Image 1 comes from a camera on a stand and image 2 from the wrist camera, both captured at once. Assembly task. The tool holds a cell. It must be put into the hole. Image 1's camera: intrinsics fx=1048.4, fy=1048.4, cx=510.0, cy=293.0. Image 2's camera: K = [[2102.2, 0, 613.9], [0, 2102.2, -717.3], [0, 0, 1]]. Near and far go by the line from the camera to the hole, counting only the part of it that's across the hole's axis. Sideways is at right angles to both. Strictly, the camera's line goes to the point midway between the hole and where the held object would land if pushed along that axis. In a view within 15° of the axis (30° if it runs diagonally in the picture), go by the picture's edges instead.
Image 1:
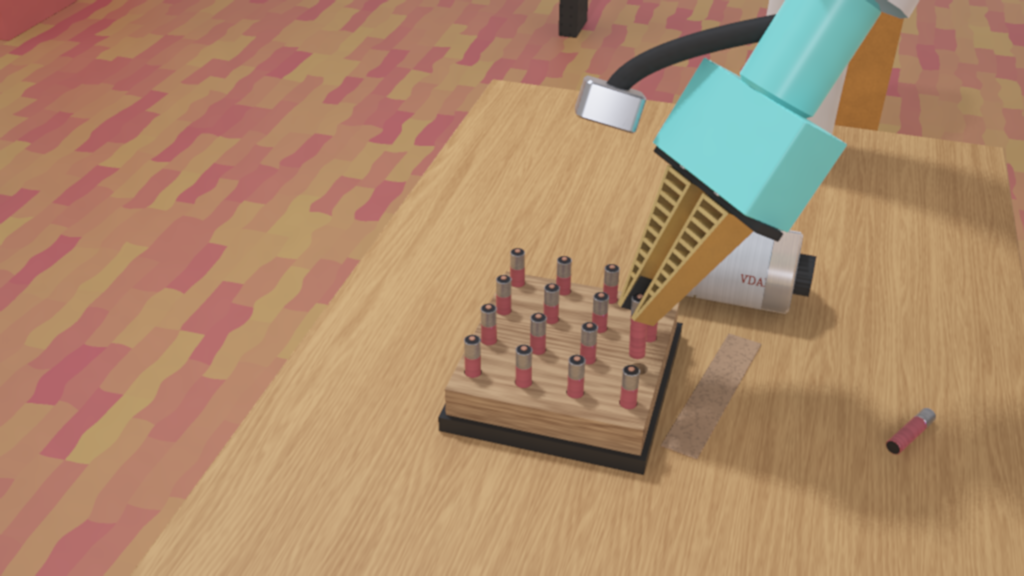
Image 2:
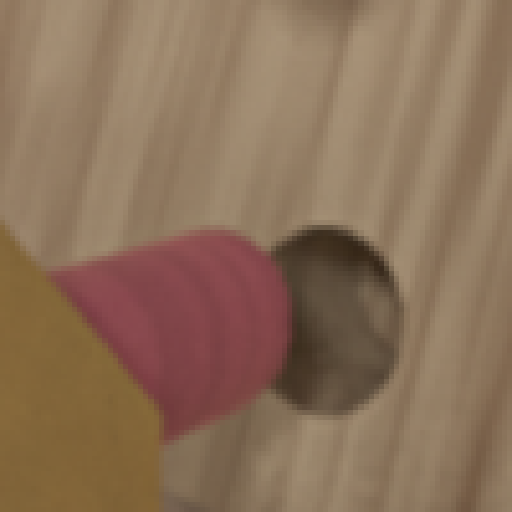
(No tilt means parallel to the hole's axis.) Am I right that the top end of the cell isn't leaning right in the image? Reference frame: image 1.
Yes

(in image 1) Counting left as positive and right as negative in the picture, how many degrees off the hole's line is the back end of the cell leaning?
2°

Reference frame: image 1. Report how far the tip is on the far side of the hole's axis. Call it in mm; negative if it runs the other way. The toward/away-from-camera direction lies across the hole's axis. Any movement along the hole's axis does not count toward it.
-1.5

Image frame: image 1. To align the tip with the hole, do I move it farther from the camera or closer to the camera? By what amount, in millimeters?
1.5 mm farther

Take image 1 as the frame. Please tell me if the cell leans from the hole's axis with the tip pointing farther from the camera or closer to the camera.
Closer

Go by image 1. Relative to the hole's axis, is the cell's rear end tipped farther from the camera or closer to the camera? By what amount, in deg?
3° farther

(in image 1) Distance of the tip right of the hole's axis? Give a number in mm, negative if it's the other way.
-2.0

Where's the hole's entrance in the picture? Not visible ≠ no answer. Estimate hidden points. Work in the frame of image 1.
(638, 368)

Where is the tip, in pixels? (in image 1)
(636, 354)

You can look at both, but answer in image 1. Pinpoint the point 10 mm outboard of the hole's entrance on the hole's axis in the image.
(639, 356)

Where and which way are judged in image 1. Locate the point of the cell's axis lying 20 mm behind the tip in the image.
(638, 329)

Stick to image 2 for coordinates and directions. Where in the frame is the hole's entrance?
(324, 320)

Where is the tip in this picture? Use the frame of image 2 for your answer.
(214, 320)

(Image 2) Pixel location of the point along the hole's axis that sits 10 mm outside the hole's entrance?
(251, 351)

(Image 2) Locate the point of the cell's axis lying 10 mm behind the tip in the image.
(133, 349)

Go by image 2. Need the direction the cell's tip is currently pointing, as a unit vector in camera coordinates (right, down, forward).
[0.28, 0.28, 0.92]

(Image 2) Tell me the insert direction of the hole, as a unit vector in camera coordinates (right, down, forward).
[0.33, 0.26, 0.91]

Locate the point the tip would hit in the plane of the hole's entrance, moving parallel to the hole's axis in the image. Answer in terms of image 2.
(309, 283)

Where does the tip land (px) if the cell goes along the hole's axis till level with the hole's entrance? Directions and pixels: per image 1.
(635, 369)
